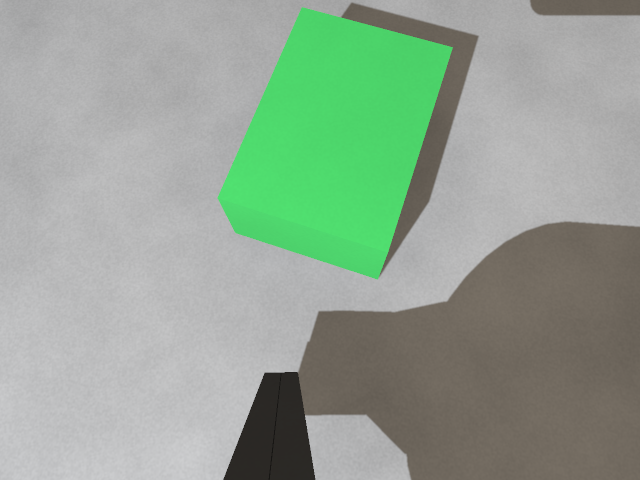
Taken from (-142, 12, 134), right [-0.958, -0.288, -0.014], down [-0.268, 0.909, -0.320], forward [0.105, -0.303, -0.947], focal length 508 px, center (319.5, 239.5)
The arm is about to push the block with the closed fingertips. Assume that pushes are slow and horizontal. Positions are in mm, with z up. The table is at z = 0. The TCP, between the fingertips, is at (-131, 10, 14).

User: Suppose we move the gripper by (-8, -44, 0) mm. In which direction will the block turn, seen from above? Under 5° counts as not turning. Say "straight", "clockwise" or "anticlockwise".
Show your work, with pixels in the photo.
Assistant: The push goes from (283, 389) to (366, 224).
In the photo, it goes mostly up.
The center of mass is at (339, 143).
The push's line passes right of the center of mass.
Pushing up, right of the center of mass, turns it counterclockwise.
Answer: anticlockwise

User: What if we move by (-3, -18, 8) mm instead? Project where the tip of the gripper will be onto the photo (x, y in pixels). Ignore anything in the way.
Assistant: (316, 310)

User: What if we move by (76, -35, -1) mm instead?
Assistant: (54, 172)

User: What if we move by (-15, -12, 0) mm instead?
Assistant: (361, 358)

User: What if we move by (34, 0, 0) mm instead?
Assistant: (145, 348)
